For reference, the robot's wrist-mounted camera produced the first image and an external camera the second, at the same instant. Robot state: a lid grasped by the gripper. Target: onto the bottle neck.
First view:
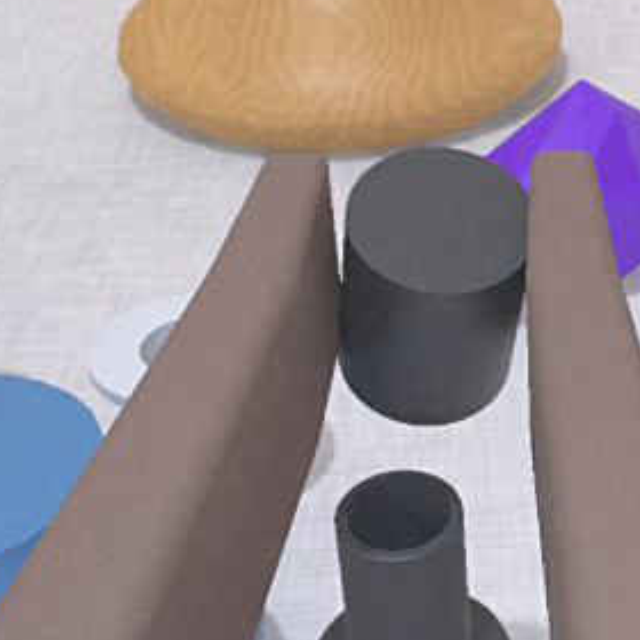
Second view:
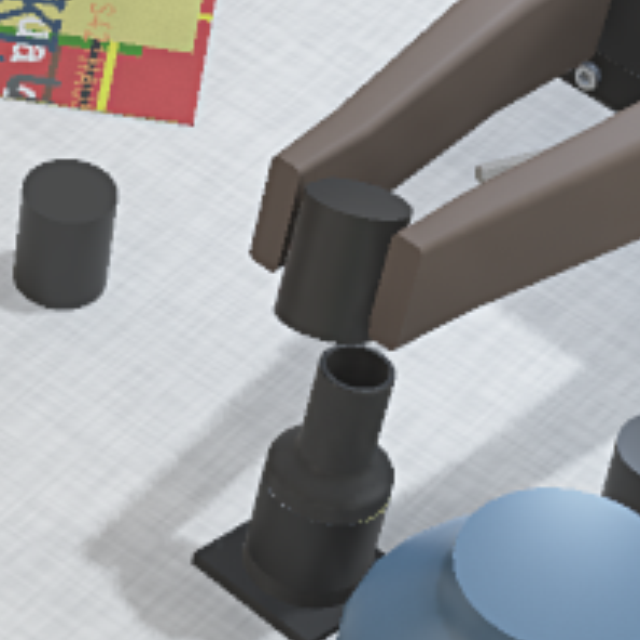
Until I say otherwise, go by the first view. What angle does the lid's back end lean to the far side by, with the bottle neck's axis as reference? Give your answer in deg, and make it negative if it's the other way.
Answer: -17
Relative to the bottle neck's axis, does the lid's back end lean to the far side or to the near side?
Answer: Near side
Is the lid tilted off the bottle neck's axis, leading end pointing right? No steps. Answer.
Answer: No
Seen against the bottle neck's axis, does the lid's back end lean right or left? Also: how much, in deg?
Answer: Right, 6°
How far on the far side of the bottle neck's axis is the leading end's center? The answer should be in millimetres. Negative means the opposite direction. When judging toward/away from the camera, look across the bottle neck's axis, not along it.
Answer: 9
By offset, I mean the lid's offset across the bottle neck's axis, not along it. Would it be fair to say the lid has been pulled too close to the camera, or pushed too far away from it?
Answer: pushed
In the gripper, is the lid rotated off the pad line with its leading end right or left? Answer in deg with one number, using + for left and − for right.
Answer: 9
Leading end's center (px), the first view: (424,354)
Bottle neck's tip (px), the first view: (398,512)
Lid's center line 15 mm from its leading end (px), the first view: (436,264)
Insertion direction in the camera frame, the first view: [0.01, 0.85, 0.53]
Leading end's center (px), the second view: (325,322)
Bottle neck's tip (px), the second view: (357,367)
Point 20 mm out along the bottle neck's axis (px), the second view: (382,275)
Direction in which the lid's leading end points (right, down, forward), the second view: [-0.19, 0.87, 0.46]
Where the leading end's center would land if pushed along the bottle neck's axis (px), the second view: (310,382)
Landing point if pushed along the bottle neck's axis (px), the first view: (431,449)
